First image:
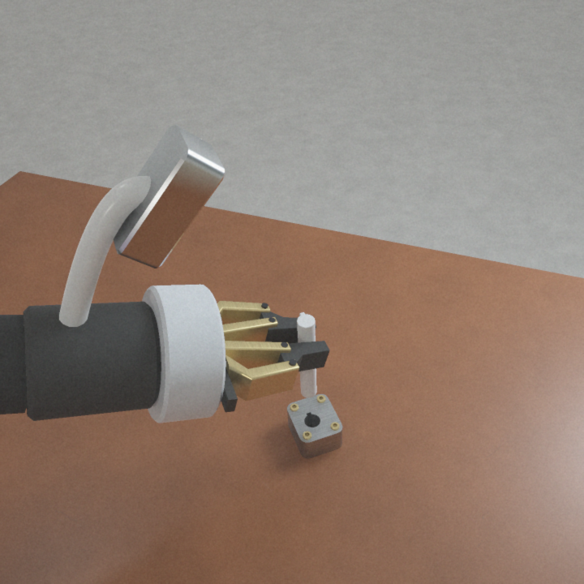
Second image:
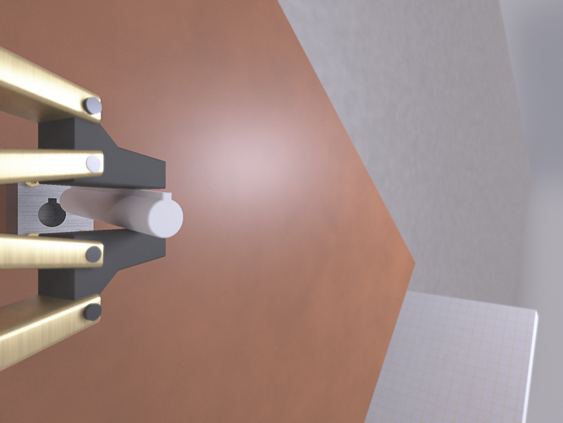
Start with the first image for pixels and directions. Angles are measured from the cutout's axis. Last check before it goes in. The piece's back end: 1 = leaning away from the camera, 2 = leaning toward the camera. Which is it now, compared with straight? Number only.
2

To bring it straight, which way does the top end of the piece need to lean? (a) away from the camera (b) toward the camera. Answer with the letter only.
a

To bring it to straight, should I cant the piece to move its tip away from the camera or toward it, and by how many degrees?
Tip toward the camera, 5°

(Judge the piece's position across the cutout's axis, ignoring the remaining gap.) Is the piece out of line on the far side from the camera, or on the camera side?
On the far side from the camera, 5.8 mm.

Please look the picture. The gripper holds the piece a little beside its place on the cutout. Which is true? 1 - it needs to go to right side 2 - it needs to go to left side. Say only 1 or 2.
1

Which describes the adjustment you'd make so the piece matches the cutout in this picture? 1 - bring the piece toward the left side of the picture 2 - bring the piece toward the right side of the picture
2
